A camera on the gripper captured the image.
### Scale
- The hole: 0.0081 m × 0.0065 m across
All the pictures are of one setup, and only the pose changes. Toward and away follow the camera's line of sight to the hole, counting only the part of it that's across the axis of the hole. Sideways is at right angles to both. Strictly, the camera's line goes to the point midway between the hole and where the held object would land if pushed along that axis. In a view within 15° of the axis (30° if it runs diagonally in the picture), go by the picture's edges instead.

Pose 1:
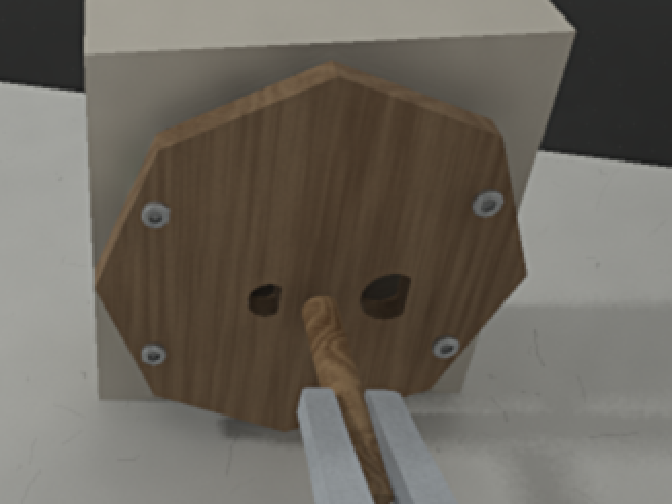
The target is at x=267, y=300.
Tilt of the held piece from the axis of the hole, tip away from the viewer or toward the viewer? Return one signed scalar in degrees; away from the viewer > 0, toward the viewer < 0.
0
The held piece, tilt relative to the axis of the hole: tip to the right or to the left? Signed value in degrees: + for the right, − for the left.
0
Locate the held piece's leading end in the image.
x=320, y=309
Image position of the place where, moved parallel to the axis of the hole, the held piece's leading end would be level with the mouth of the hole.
x=317, y=297

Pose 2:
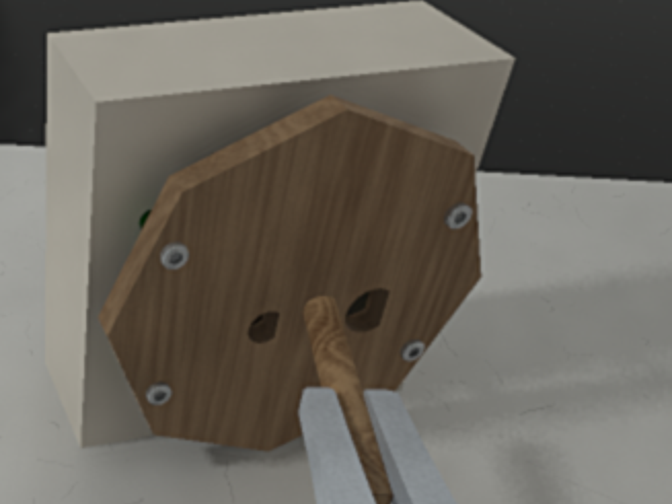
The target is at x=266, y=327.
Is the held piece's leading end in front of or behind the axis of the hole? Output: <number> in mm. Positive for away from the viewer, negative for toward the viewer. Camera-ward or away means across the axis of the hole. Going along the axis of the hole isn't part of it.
-2
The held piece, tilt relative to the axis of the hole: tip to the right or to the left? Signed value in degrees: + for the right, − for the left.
+15
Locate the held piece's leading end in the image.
x=321, y=309
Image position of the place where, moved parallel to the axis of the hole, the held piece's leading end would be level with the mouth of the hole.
x=304, y=289

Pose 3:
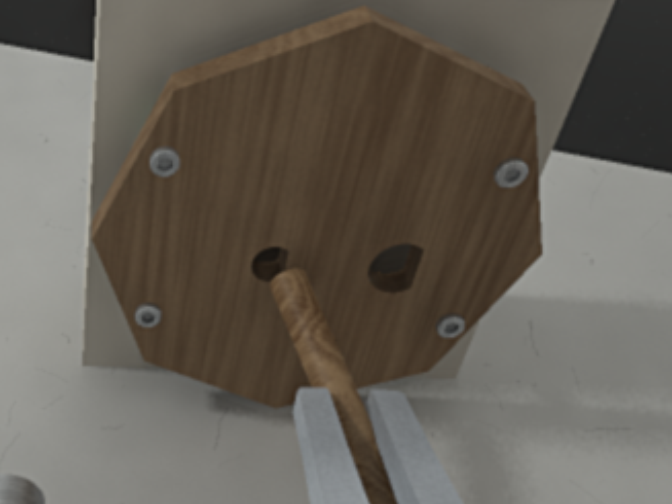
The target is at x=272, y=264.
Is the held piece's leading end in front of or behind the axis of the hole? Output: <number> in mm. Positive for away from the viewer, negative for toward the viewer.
+3
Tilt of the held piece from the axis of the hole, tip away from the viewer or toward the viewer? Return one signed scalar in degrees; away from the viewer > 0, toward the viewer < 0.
-22
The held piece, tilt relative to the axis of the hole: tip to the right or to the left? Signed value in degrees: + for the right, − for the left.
-8
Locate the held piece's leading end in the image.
x=287, y=279
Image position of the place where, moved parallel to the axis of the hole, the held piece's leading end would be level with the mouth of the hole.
x=285, y=272

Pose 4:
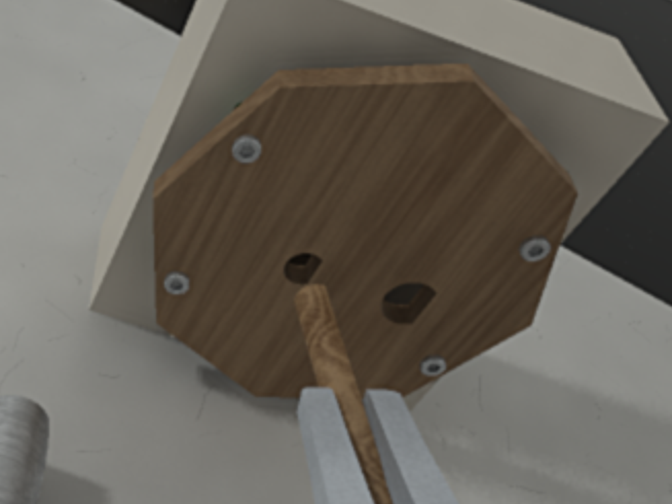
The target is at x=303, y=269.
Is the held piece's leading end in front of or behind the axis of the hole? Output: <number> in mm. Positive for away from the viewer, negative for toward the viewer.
-2
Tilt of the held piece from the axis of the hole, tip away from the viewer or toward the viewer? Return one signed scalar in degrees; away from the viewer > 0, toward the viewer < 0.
-6
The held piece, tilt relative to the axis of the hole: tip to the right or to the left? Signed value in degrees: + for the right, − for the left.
-8
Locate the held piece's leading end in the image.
x=312, y=296
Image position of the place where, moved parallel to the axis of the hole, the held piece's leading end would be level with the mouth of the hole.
x=308, y=261

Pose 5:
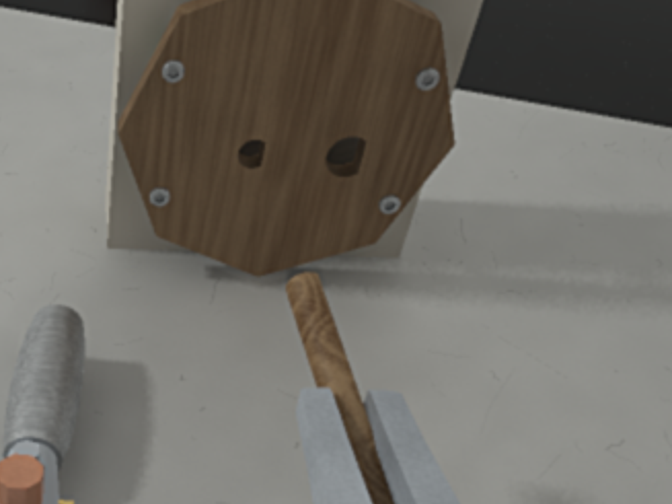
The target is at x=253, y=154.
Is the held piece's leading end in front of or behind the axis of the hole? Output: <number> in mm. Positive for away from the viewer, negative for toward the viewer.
-10
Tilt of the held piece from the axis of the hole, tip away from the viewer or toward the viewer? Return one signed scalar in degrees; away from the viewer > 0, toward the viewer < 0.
-16
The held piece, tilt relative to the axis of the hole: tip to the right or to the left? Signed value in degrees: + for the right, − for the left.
-3
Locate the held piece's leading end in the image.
x=303, y=283
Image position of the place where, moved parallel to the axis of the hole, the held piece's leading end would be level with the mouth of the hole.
x=258, y=113
